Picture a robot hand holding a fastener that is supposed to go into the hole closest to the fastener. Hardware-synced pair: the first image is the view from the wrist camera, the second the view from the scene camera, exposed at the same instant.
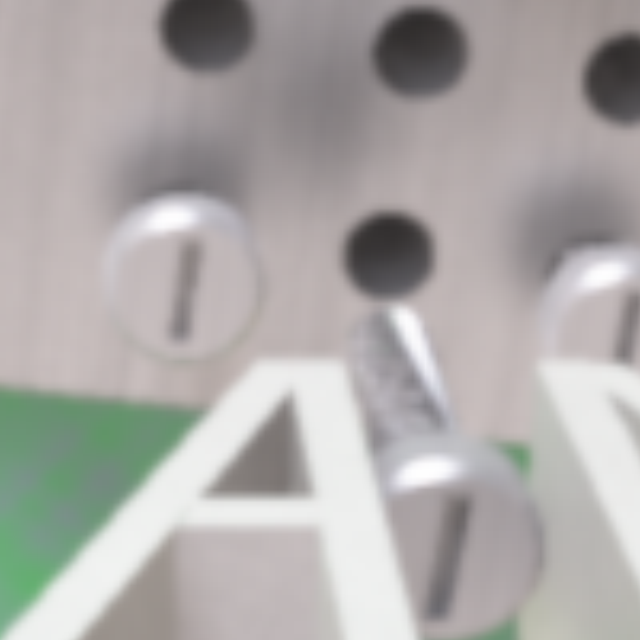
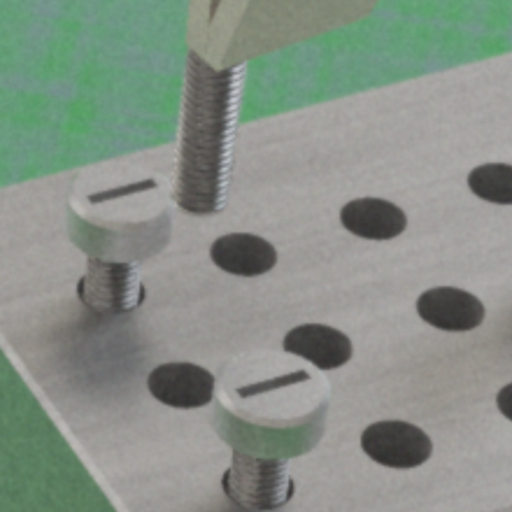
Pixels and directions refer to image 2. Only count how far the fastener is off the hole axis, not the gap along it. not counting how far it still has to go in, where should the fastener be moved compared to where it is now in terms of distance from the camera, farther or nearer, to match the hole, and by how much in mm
nearer, 2 mm
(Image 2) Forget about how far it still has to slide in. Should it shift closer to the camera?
Yes
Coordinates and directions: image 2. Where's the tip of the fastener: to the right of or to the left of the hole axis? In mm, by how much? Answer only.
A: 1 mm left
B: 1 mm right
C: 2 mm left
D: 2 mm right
A
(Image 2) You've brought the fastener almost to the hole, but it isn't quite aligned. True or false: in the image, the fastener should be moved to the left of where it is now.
False
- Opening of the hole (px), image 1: (389, 256)
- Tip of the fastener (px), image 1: (387, 347)
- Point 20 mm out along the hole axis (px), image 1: (424, 367)
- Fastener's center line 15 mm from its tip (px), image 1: (416, 447)
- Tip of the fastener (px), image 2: (198, 199)
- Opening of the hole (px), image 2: (182, 385)
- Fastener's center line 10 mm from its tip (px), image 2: (210, 106)
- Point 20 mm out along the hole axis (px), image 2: (205, 208)
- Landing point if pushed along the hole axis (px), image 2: (177, 367)
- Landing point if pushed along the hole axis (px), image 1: (357, 243)
